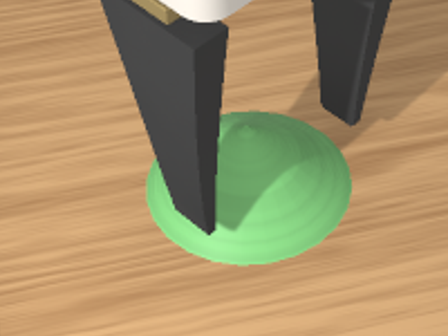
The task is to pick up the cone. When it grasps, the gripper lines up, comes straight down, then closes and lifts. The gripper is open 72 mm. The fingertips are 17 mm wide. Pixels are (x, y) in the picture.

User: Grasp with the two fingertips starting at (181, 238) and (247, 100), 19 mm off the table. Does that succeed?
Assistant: No.
